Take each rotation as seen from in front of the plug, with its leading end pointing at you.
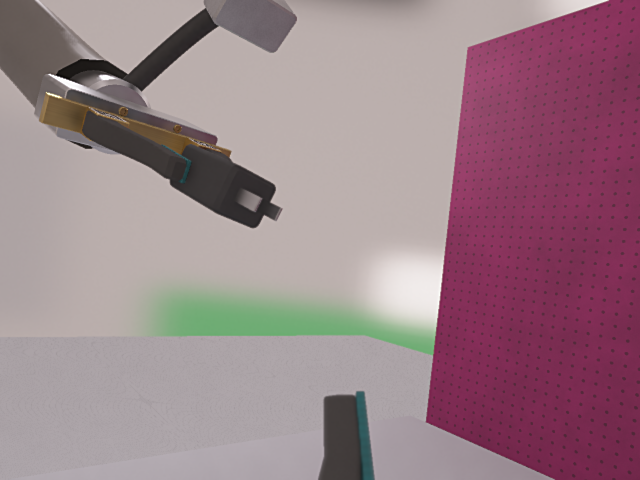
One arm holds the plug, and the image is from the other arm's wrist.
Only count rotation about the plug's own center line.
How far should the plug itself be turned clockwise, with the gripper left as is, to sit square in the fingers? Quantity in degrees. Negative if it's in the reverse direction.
-10
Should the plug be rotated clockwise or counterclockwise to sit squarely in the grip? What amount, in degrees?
Counterclockwise, 10°
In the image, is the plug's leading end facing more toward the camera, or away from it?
Toward
